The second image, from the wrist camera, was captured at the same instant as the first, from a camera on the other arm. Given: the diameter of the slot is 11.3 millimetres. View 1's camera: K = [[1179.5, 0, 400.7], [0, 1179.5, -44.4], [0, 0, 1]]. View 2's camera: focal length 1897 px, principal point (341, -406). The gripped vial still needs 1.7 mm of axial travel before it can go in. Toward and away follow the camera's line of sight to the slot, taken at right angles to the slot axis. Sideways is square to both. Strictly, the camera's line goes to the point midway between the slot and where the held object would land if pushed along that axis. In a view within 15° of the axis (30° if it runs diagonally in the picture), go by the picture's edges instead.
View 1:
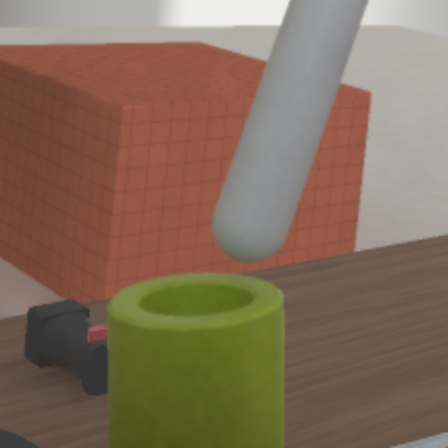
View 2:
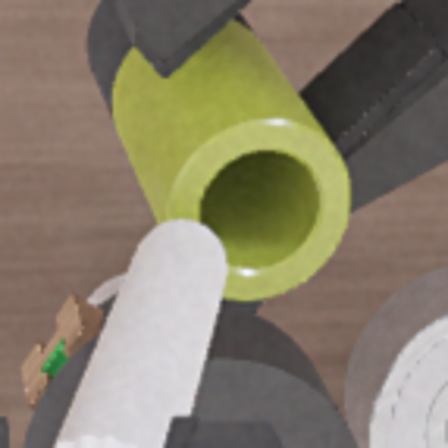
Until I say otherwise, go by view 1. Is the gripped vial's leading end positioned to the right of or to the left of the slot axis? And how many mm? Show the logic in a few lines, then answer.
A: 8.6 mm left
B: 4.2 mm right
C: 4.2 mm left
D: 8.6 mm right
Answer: Tip at (237, 260), slot at (196, 296)
Gap along the axis ≈ 1.7 mm
Pushed straight in, it lands at (237, 276)
Its miss has a component of 41.3 px to the right
Scale that way ≈ 9.92 px/mm
Offset = 41.3 / 9.92 = 4.2 mm
Answer: B
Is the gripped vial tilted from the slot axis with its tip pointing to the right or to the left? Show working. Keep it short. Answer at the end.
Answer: Tip at (237, 260)
20 mm back along its center line: (301, 78)
If it were straight, that would be at (237, 70)
The difference has a component of 64.8 px to the right
At about 9.49 px/mm, that's 64.8 / 9.49 = 6.8 mm
Its tail end leans asin(6.8 / 20) = 20° that way, so its tip points to the left
Answer: left
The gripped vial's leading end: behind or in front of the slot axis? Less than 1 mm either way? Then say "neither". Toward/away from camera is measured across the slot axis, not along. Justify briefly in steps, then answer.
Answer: View 1: tip at (237, 260), slot at (196, 296)
View 2: tip at (185, 253), slot at (260, 212)
Let g be the gap along the axis, d the offset away from view 1's camera, and s the offset to the right in view 1
s ≈ 4.2 mm
In view 1 it looks 3.5 mm out along the axis: 0.96 g + 0.29 d - 0.01 s = 3.5
In view 2 it looks -7.5 mm across the axis (right is positive): -0.93 d - 0.38 s = -7.5
Solving: g = 1.8 mm, d = 6.3 mm
Answer: behind
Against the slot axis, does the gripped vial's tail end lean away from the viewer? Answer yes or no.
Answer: yes
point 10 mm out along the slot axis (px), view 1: (196, 196)
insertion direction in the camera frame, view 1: [0.00, 1.00, 0.02]
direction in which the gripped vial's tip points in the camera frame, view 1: [-0.32, 0.94, -0.13]
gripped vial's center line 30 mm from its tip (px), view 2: (137, 394)
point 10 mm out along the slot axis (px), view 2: (290, 264)
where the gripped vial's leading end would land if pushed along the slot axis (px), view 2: (180, 244)
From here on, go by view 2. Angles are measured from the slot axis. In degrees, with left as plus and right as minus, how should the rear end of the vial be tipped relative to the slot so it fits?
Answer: -13°
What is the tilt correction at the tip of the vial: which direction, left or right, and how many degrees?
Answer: Left, 13°
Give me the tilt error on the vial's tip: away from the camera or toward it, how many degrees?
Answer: Away from the camera, 16°
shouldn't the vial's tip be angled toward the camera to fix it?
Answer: yes
